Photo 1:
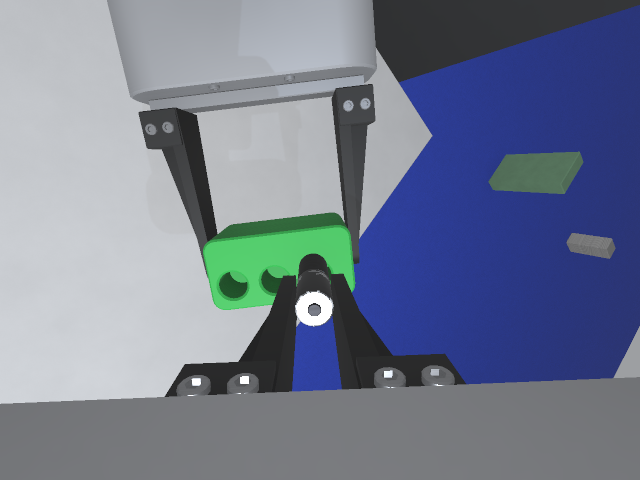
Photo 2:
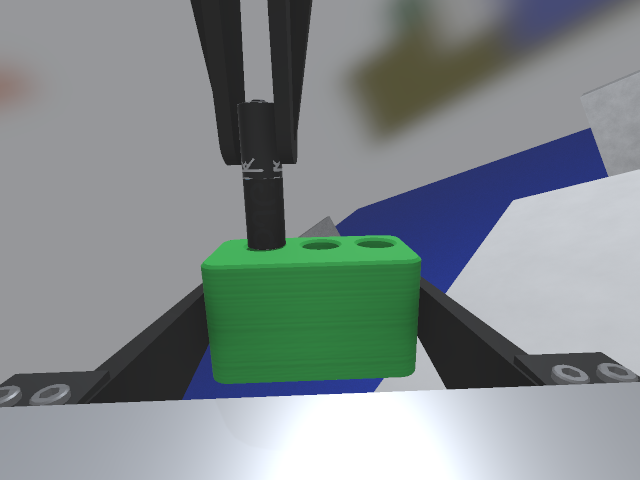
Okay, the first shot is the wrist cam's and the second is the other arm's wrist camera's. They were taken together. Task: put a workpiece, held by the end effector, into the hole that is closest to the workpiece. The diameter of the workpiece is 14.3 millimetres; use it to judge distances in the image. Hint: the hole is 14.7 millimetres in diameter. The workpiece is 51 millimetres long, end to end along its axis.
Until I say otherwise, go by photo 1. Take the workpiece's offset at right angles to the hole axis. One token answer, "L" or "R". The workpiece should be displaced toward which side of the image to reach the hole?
R

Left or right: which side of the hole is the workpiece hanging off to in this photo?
left

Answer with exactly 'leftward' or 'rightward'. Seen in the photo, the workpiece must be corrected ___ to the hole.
rightward

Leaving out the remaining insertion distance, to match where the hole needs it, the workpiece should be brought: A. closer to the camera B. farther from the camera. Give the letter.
B

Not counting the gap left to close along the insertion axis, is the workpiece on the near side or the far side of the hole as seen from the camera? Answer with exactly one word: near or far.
near
